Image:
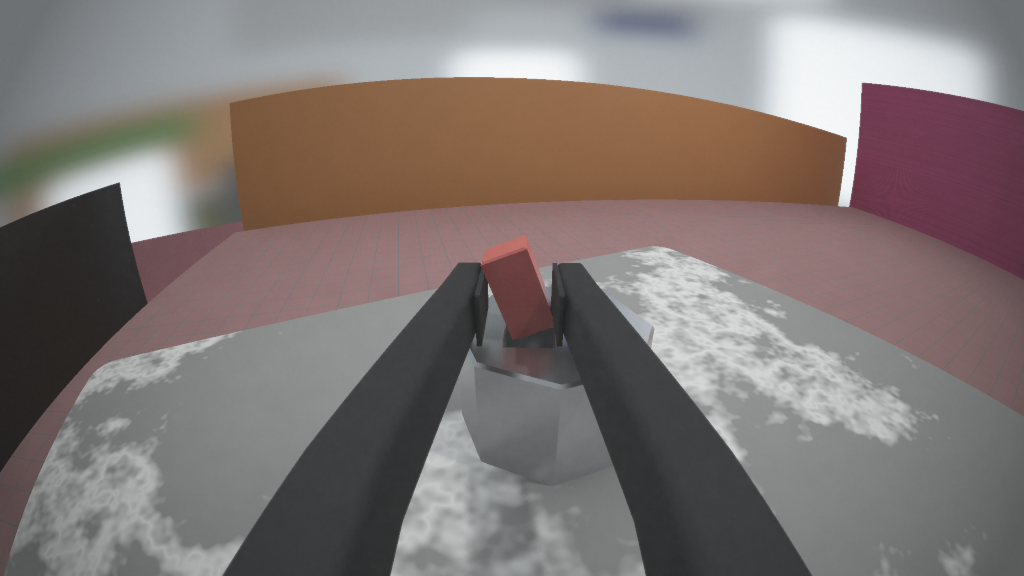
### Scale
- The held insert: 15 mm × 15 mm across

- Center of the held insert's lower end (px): (534, 324)
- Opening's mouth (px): (529, 334)
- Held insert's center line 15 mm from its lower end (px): (519, 285)
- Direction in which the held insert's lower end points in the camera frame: [0.35, 0.87, 0.36]
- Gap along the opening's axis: 3 mm
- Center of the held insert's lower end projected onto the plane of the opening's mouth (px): (534, 331)
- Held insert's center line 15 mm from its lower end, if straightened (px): (535, 283)

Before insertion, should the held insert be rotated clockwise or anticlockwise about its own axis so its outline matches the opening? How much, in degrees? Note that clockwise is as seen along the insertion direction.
2 deg clockwise

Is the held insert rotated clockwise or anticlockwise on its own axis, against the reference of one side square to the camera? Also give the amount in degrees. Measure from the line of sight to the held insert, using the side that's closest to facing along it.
8 deg clockwise

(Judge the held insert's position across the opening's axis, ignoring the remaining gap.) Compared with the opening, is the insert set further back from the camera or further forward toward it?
Further back

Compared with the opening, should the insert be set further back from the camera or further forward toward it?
Further forward

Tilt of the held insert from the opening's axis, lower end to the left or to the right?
Right
